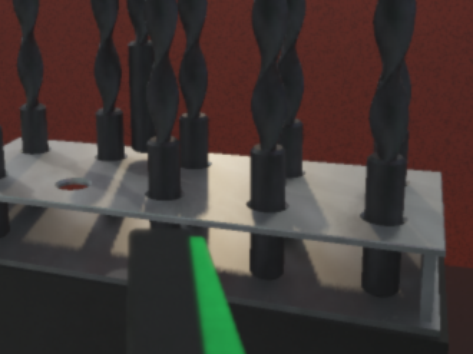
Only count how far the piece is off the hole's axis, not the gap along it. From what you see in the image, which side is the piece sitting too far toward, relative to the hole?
The right

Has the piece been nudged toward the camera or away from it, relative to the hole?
Away from it

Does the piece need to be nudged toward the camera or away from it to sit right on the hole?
Toward it

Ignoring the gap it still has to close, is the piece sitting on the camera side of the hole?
No
